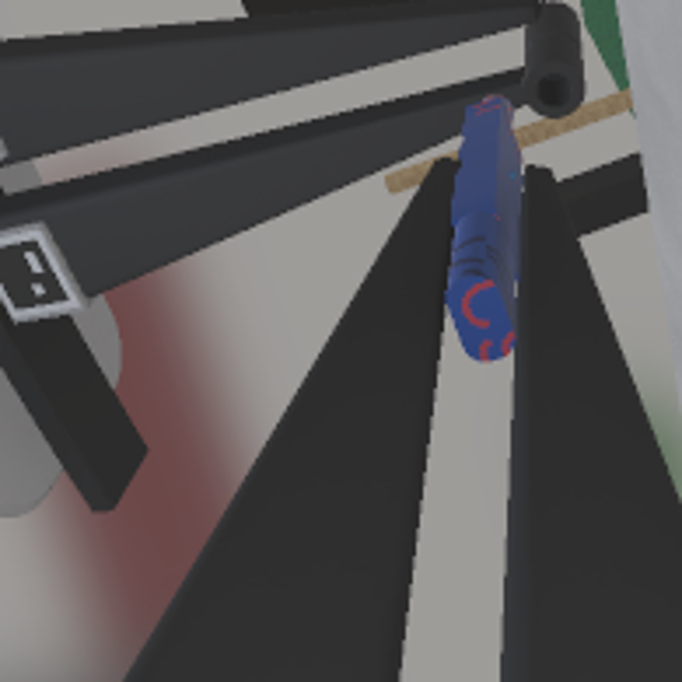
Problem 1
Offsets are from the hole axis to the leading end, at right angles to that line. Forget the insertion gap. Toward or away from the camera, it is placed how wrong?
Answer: Too far away from the camera
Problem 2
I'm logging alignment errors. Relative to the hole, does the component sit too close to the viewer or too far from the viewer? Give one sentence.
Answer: It sits too far from the viewer.
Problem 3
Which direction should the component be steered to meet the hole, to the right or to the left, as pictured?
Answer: It should be steered to the right.
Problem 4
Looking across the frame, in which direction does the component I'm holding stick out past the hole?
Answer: To the left.
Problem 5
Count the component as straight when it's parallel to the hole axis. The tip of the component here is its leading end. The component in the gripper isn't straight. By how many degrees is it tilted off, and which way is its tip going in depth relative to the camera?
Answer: 7°, tip away from the camera
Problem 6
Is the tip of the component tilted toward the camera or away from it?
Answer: away
